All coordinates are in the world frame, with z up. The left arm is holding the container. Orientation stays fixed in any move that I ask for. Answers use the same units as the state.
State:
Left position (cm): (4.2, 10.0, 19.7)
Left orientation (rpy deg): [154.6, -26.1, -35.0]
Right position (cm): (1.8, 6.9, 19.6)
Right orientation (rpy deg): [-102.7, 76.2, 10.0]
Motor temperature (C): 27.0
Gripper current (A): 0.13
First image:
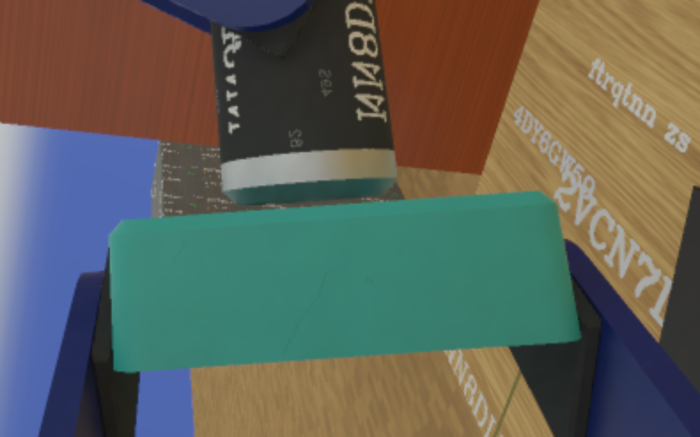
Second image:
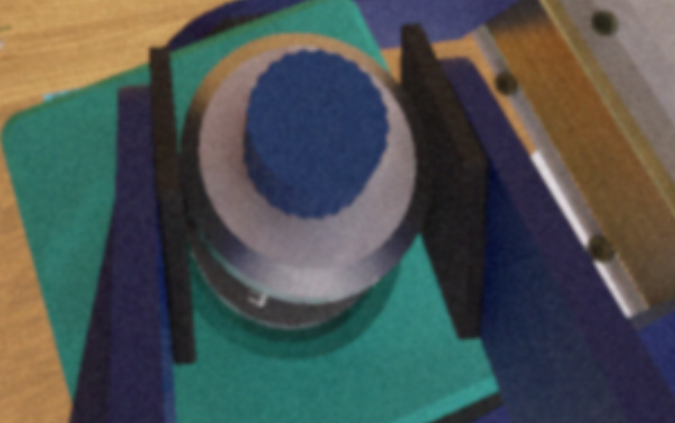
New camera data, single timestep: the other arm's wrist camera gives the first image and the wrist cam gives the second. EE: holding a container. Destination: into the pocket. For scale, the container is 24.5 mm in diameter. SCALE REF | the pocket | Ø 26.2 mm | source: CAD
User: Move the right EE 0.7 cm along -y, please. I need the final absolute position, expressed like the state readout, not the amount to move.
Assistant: (1.8, 6.2, 19.6)

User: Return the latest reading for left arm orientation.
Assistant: [154.6, -26.1, -35.0]
